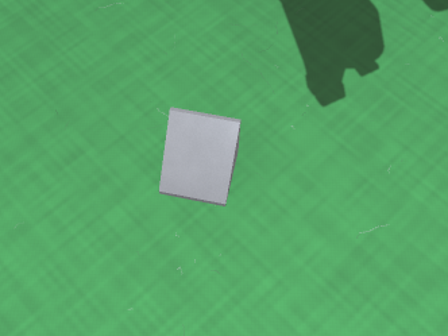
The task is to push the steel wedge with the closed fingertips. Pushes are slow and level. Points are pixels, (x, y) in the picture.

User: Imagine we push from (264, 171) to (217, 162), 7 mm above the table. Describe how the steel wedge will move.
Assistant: It slides along with almost no turn.
